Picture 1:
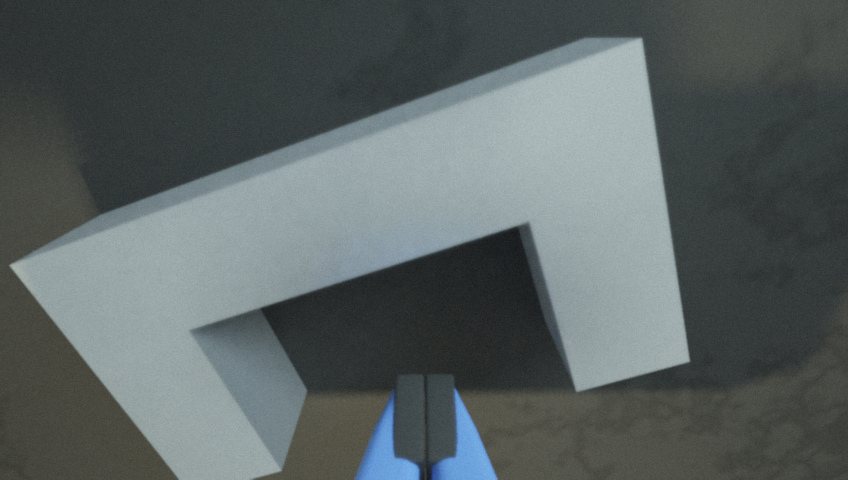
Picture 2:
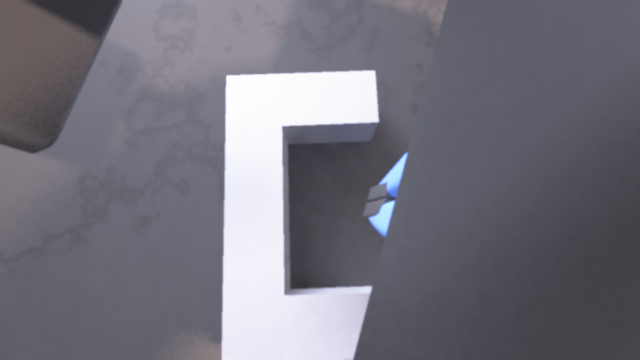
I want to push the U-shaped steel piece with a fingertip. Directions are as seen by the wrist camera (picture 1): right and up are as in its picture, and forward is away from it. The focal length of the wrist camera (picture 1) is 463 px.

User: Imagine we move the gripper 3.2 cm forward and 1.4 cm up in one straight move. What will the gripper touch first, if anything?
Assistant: The table

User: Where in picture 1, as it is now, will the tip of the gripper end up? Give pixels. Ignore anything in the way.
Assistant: (423, 316)

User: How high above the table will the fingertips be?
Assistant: -2.1 cm

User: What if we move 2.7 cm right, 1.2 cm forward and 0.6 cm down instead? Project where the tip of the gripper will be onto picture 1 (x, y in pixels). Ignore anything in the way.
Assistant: (514, 396)

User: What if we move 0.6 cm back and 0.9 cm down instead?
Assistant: (424, 430)
